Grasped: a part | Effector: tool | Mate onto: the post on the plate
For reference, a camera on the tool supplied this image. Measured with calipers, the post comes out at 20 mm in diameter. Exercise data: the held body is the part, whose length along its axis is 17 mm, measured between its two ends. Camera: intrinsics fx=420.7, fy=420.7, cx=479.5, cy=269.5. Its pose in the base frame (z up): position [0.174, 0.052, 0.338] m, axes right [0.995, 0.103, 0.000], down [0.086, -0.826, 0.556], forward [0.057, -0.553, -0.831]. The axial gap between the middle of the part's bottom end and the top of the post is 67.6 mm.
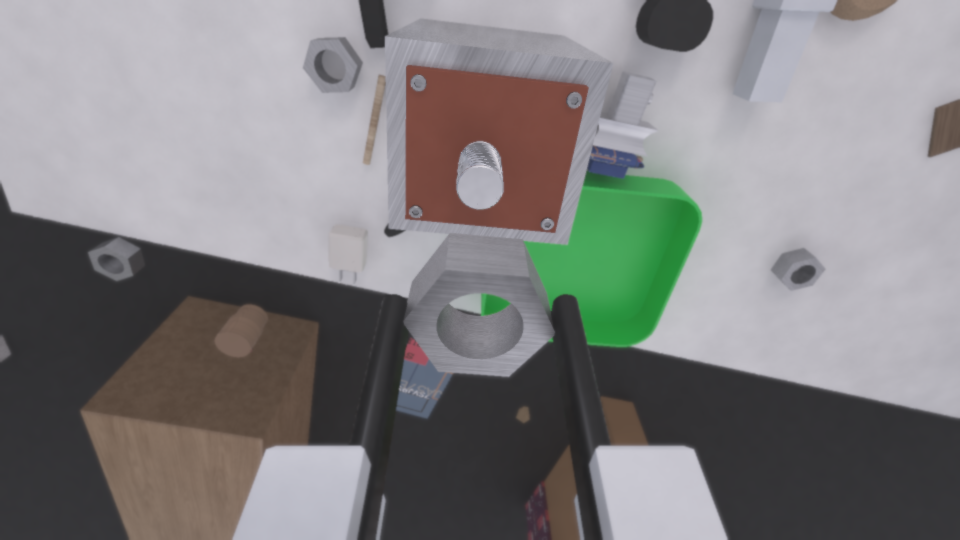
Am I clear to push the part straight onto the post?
Yes. It's lined up and straight, so guide it straight on.
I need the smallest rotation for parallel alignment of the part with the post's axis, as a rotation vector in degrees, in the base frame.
[0, 0, 0]
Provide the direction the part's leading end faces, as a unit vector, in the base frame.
[0.00, 0.00, -1.00]
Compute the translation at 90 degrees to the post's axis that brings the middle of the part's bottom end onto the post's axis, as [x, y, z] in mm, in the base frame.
[0.0, 0.0, 0.0]
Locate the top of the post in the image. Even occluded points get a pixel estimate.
(480, 188)
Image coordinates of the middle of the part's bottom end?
(480, 286)
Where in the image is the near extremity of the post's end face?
(480, 167)
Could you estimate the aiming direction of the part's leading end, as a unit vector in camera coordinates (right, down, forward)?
[0.00, -0.56, 0.83]
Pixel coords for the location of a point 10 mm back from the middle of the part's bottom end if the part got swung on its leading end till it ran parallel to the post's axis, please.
(480, 309)
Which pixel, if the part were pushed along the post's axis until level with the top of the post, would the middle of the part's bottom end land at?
(480, 188)
